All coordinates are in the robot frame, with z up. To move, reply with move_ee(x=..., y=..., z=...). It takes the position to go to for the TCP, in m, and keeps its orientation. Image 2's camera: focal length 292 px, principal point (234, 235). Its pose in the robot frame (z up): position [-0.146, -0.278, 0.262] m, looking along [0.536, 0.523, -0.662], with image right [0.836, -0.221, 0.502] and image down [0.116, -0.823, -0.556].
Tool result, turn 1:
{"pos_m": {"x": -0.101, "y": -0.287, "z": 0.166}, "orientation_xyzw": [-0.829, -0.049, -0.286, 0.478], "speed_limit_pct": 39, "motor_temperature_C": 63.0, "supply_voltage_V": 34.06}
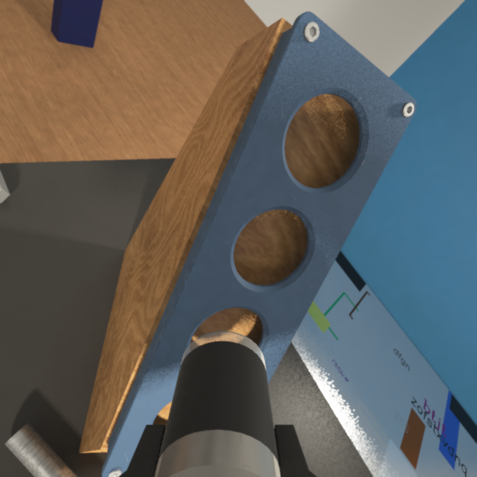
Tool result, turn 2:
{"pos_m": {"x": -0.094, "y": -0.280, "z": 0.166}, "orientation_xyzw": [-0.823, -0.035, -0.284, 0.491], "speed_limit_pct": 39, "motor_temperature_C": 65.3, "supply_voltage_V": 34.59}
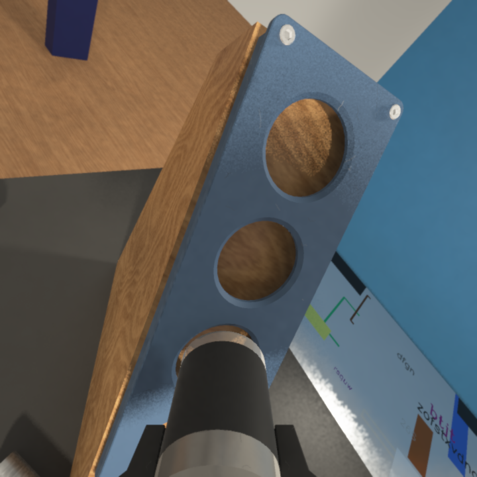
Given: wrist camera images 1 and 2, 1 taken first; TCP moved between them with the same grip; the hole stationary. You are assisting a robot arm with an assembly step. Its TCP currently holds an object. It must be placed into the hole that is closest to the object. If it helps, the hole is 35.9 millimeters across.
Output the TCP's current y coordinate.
-0.280 m
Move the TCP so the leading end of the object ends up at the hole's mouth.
move_ee(x=-0.091, y=-0.278, z=0.157)
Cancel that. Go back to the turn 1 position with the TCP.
move_ee(x=-0.101, y=-0.287, z=0.166)
